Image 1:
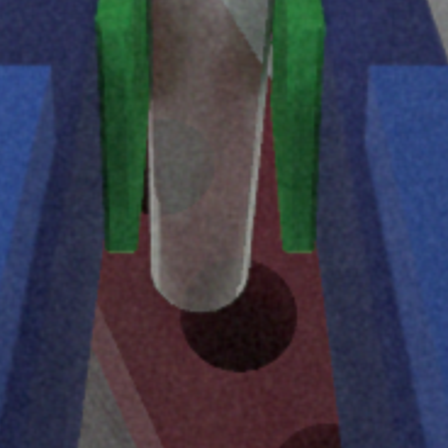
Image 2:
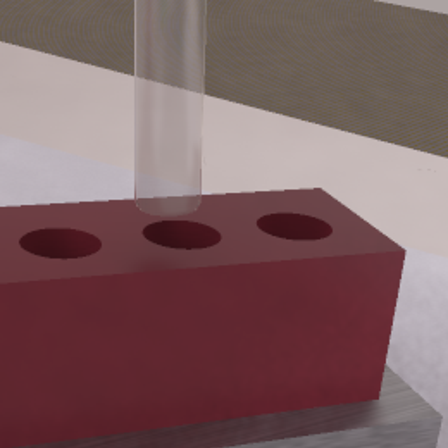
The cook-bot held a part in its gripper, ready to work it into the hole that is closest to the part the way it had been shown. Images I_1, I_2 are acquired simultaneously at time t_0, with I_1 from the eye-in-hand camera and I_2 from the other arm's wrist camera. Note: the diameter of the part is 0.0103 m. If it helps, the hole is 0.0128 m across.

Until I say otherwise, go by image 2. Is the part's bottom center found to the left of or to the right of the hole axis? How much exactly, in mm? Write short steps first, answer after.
Bottom at (167, 206), hole at (181, 234)
Gap along the axis ≈ 5.9 mm
Pushed straight in, it lands at (165, 242)
Its miss has a component of 16.0 px to the left
Scale that way ≈ 6.26 px/mm
Offset = 16.0 / 6.26 = 2.6 mm
Final answer: 2.6 mm left

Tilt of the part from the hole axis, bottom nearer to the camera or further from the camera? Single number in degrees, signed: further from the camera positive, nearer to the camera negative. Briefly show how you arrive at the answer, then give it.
If it were straight, the part would be seen about 70° from end-on
It's seen about 72° from end-on
Its top leans 72 - 70 = 2° further from the camera, so its bottom points nearer to the camera
Final answer: -2

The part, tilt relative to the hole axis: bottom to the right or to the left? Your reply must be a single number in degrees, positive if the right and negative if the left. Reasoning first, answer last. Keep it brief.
Bottom at (167, 206)
20 mm back along its center line: (169, 75)
If it were straight, that would be at (176, 76)
The difference has a component of 7.2 px to the left
At about 6.81 px/mm, that's 7.2 / 6.81 = 1.1 mm
Its top leans asin(1.1 / 20) = 3° that way, so its bottom points to the right
Final answer: 3

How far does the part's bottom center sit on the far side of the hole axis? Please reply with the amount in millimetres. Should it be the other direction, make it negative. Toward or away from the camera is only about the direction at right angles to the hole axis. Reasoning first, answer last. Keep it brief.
Image 2: bottom at (167, 206), hole at (181, 234)
Image 1: bottom at (199, 270), hole at (238, 313)
Let g be the gap along the axis, d the offset away from image 2's camera, and s the offset to the right in image 2
s ≈ -2.6 mm
In image 2 it looks 4.1 mm out along the axis: 0.93 g + 0.36 d = 4.1
In image 1 it looks -4.3 mm across the axis (right is positive): 0.99 d + 0.13 s = -4.3
Solving: g = 6.0 mm, d = -4.0 mm
Final answer: -4.0
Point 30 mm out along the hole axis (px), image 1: (244, 179)
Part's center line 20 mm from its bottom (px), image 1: (203, 168)
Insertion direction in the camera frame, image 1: [0.00, 0.64, 0.77]
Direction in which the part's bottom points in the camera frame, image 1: [-0.03, 0.68, 0.73]
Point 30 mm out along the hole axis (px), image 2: (196, 43)
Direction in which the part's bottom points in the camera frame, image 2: [-0.01, 0.88, 0.47]
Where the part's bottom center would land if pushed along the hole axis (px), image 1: (199, 294)

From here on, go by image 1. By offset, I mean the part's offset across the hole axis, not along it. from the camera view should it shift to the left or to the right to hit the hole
to the right
